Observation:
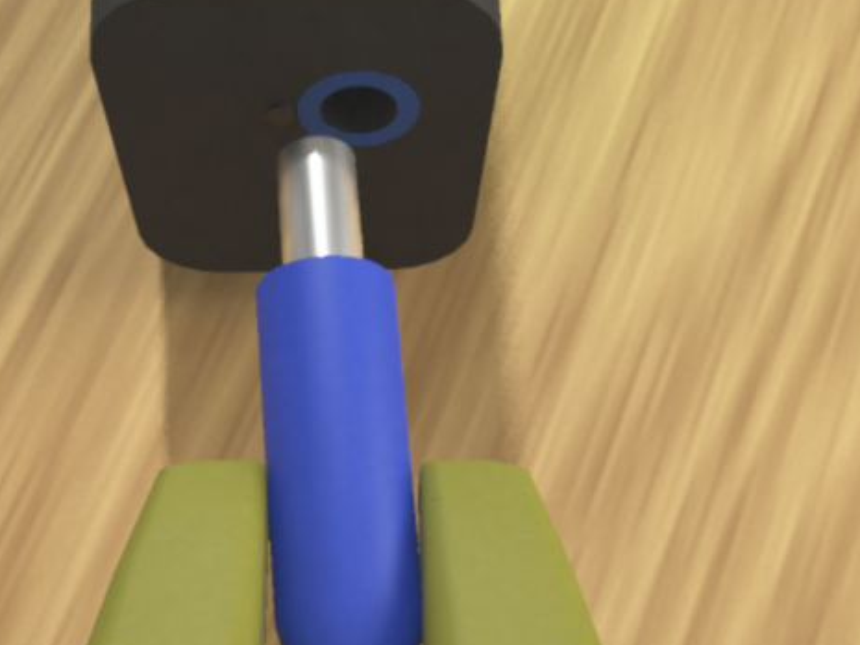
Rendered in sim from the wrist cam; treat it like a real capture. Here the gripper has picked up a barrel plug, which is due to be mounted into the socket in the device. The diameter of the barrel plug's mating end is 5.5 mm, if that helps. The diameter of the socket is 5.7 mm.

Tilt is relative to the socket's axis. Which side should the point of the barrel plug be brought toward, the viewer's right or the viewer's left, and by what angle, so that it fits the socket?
The viewer's right, 3°
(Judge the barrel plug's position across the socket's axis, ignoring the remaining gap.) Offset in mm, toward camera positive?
2.1 mm
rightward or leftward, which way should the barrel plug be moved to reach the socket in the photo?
rightward
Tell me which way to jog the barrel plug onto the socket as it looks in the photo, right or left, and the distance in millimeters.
Right, 3.2 millimeters
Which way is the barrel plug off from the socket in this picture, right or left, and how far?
Left, 3.2 mm
